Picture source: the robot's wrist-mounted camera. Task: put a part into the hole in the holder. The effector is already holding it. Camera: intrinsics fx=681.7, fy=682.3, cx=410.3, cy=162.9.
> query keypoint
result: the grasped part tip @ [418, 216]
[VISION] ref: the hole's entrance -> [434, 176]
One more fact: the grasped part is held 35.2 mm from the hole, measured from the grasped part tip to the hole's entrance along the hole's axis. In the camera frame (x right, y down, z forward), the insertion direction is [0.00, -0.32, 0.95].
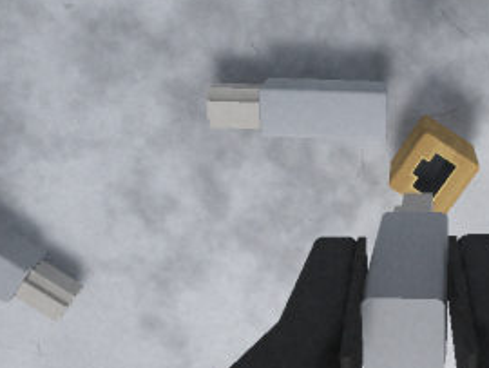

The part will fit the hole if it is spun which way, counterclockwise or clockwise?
clockwise

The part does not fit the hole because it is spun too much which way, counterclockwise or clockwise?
counterclockwise

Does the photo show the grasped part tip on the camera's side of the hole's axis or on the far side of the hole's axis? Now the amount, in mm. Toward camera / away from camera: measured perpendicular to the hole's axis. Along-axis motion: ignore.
3.3 mm to the camera's side

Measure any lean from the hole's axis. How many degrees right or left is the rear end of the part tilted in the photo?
3.6° left.

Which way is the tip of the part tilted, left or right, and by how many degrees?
Right, 3.6 degrees
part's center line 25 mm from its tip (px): [412, 265]
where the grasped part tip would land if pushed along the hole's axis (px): [416, 166]
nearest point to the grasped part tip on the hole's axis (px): [439, 227]
